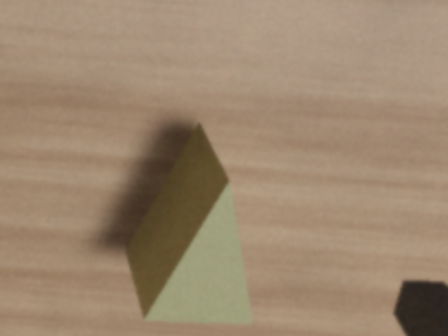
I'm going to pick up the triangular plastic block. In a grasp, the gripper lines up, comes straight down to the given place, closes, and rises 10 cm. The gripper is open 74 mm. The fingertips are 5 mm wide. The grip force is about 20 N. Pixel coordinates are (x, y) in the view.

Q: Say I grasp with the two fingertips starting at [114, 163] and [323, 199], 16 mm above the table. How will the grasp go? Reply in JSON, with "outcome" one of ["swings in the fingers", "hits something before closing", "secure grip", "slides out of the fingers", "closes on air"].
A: {"outcome": "secure grip"}
